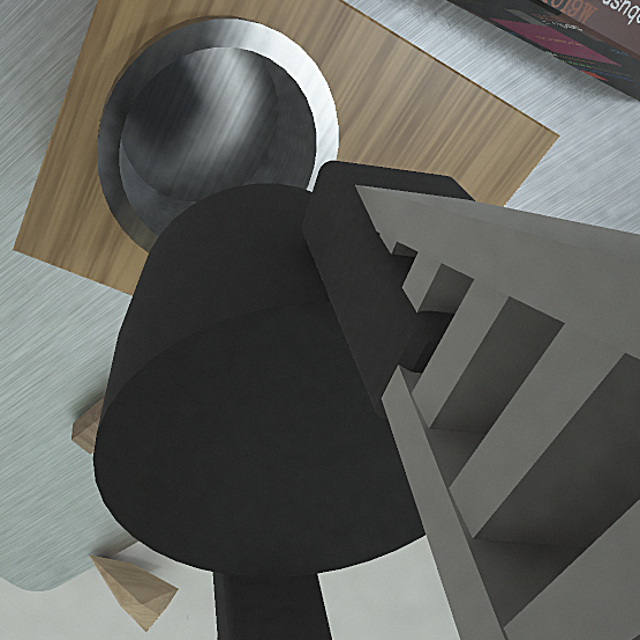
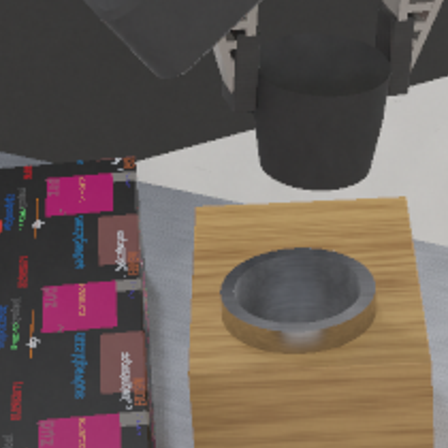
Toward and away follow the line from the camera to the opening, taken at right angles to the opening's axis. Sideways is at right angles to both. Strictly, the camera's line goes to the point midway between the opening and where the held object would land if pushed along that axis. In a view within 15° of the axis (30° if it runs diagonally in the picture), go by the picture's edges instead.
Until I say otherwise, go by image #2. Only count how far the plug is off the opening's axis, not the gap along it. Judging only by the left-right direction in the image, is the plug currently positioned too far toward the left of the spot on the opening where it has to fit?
No
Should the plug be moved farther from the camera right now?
No
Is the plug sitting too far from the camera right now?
Yes
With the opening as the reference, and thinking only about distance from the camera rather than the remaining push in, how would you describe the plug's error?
Further from the camera than the target
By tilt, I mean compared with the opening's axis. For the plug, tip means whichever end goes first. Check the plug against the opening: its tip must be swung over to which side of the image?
Right
